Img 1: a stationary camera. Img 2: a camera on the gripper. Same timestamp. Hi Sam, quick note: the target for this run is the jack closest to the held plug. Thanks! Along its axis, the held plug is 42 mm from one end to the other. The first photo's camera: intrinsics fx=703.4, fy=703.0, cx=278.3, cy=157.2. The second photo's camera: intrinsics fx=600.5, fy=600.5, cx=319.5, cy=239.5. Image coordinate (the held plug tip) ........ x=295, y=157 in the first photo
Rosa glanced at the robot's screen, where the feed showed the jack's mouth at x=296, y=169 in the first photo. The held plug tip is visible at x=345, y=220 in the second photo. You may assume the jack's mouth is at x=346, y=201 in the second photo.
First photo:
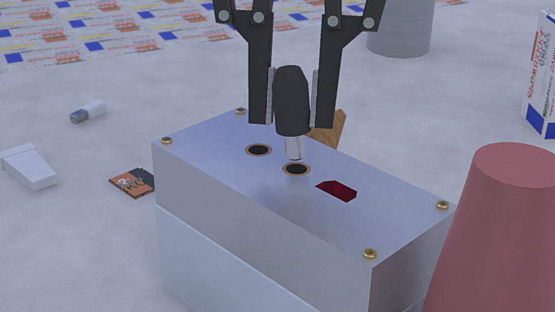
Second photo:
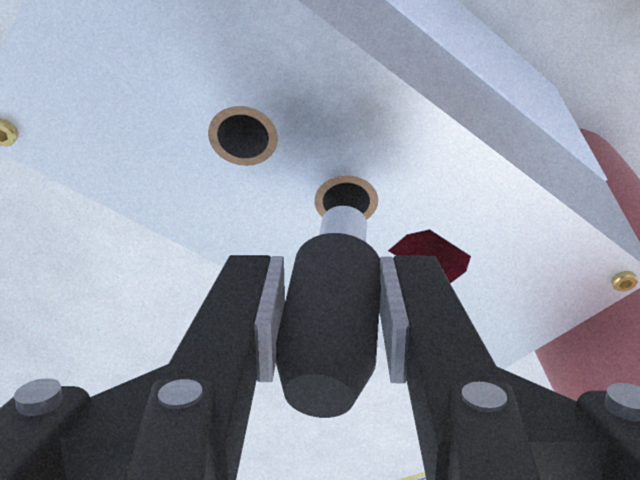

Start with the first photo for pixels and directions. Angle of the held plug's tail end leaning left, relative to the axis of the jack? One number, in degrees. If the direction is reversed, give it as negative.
6

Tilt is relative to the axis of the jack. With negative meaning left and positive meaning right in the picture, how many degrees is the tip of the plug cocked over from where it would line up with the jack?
6°

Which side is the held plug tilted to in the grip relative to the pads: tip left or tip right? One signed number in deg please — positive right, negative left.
6

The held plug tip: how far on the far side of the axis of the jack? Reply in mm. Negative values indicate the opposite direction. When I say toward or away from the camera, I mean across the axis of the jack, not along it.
0.0

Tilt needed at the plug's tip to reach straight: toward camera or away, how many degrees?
Away, 3°
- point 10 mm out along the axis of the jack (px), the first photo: x=296, y=149
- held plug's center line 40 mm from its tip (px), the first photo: x=289, y=74
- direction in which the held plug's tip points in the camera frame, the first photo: [0.08, 0.90, 0.43]
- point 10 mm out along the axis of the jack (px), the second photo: x=347, y=233
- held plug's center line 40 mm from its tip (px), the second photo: x=320, y=383
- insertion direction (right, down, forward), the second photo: [0.02, -0.67, 0.74]
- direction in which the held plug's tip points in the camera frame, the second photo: [0.12, -0.63, 0.77]
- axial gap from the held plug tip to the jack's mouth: 6.0 mm
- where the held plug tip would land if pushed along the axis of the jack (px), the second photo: x=344, y=201
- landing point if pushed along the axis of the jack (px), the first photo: x=295, y=169

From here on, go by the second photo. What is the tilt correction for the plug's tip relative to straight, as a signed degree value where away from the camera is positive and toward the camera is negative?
-3°

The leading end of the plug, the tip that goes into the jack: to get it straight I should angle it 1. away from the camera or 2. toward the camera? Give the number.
2
